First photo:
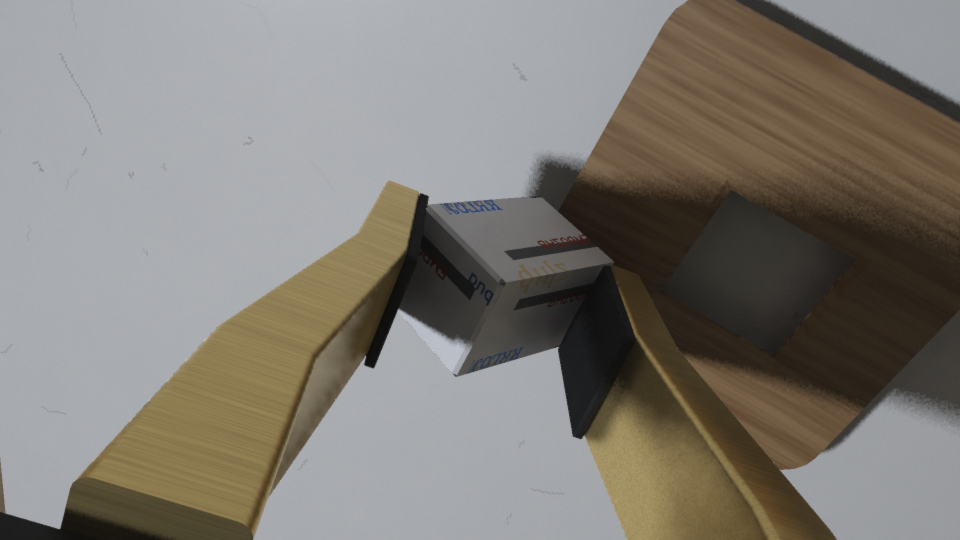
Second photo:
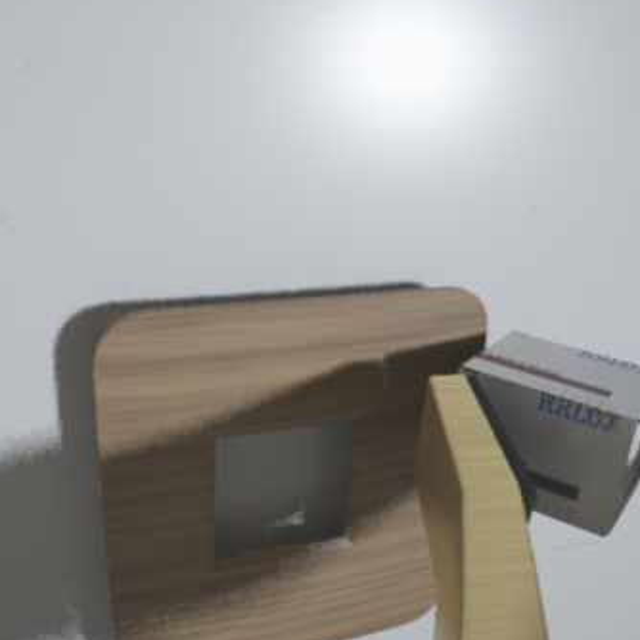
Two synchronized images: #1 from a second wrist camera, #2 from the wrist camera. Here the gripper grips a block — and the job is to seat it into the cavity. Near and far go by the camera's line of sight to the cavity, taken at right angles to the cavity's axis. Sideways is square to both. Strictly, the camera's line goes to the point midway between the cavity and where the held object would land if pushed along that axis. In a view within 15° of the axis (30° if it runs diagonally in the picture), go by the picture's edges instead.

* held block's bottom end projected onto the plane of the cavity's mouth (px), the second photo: (458, 387)
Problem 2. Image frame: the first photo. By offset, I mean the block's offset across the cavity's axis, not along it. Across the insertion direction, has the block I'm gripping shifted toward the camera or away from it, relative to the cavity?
It has shifted away from the camera.
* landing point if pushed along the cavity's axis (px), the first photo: (561, 256)
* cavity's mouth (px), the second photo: (286, 495)
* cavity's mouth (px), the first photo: (752, 279)
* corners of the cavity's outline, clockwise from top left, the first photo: (730, 191), (856, 262), (773, 360), (659, 294)
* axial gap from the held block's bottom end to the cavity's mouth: 7.0 mm
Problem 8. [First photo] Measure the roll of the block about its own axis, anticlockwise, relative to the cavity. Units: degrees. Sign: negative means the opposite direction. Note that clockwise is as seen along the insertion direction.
+1
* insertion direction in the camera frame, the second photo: [-0.28, -0.21, 0.94]
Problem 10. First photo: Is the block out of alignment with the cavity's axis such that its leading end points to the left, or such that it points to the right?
right
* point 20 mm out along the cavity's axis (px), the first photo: (747, 325)
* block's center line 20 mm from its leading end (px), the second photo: (570, 431)
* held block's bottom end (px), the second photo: (477, 400)
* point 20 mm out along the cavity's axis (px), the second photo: (327, 554)
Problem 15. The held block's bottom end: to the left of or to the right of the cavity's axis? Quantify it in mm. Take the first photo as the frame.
39.7 mm left
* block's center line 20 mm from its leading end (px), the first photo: (491, 281)
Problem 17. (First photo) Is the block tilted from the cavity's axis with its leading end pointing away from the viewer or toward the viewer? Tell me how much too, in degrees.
9 degrees away
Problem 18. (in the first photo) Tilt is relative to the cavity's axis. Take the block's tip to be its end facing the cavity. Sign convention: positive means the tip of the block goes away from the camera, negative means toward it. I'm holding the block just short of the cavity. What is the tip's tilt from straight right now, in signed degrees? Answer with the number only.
9
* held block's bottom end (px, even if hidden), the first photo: (553, 270)
